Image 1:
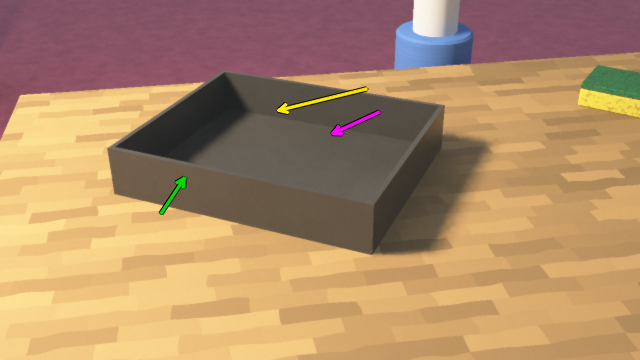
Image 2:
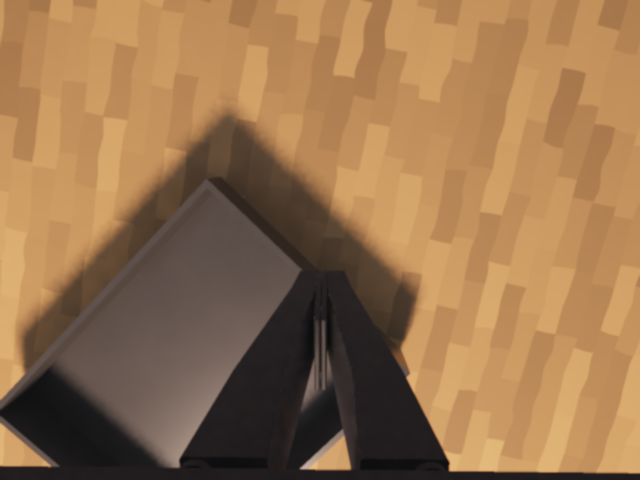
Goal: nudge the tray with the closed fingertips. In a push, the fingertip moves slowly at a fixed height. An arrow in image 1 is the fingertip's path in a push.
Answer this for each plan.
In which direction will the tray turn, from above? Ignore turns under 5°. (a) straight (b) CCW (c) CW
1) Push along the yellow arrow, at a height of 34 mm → b
